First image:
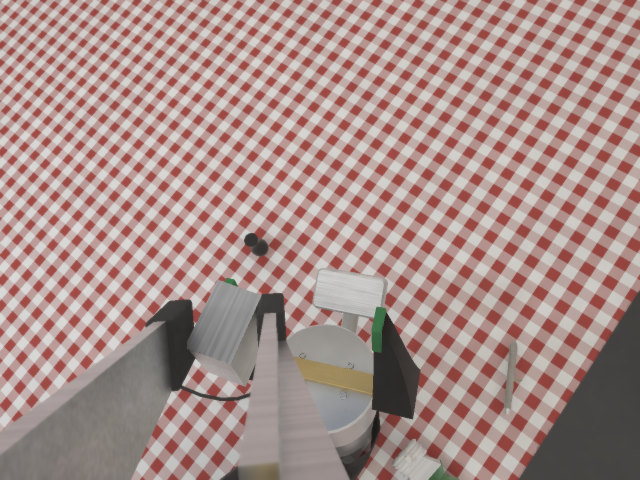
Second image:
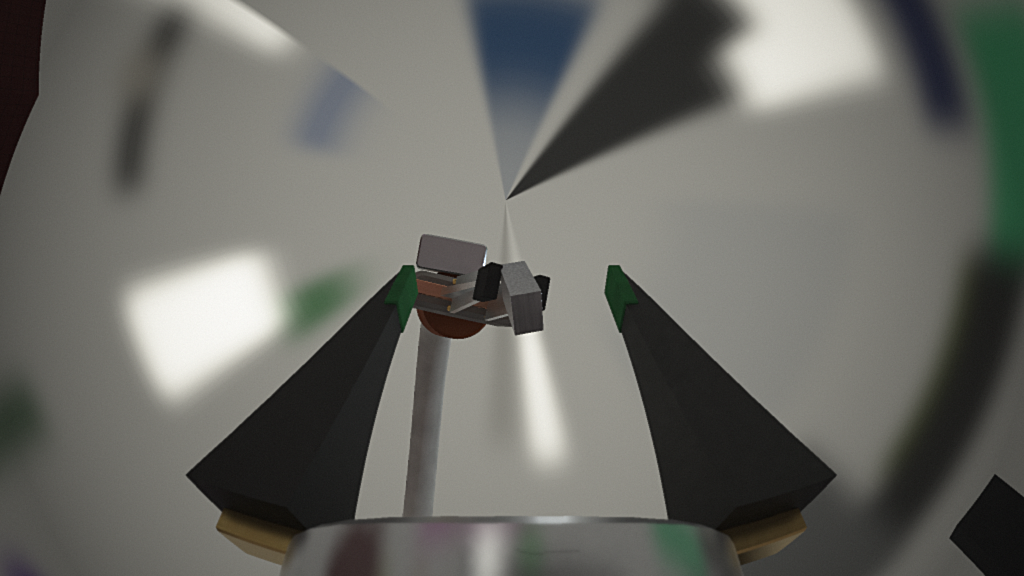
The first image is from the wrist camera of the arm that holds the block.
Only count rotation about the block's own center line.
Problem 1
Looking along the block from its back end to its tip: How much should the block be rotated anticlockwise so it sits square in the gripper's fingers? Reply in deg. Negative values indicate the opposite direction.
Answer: 25
